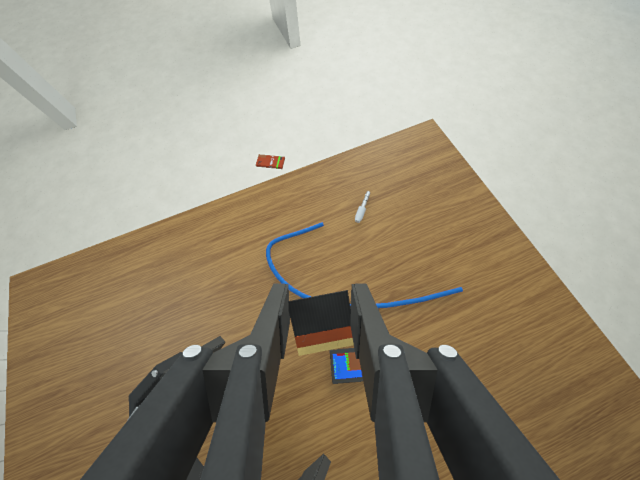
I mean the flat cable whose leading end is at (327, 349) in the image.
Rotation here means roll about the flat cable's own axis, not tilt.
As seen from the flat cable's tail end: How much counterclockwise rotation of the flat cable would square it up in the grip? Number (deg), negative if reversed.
-4
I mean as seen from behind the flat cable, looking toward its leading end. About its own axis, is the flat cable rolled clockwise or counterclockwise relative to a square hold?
counterclockwise
